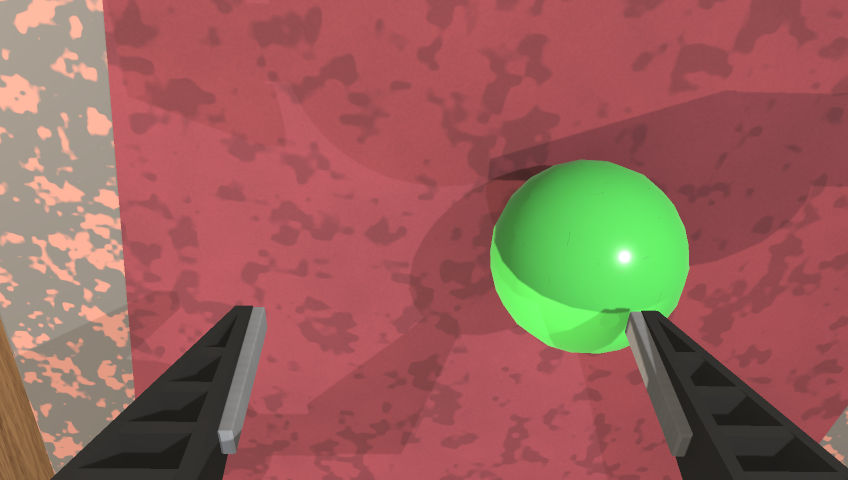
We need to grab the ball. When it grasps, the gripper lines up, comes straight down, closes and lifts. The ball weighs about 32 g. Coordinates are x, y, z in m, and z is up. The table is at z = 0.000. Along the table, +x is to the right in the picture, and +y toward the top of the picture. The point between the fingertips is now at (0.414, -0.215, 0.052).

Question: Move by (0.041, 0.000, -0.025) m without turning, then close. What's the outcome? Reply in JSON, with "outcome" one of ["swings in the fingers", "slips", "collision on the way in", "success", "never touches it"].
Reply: {"outcome": "success"}
